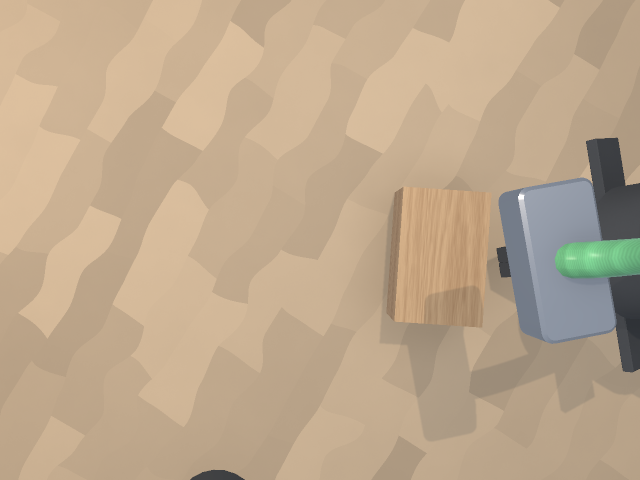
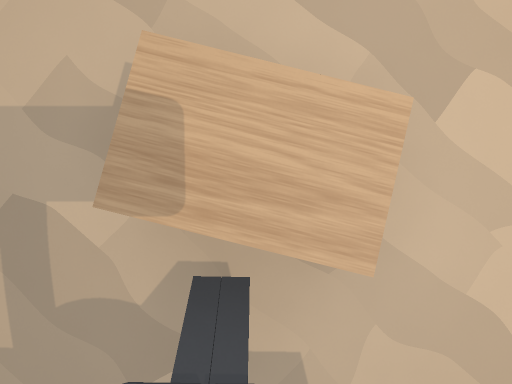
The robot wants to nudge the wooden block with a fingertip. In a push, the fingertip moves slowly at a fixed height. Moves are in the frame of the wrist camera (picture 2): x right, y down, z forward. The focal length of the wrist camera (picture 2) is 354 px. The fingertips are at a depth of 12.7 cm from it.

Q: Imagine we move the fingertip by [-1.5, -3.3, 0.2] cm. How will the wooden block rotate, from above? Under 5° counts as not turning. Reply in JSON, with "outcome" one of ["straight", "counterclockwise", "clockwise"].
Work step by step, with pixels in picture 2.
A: The push goes from [222, 291] to [182, 199].
In picture 2, it goes mostly up.
The center of mass is at [254, 161].
The push's line passes left of the center of mass.
Pushing up, left of the center of mass, turns it clockwise.
Answer: {"outcome": "clockwise"}
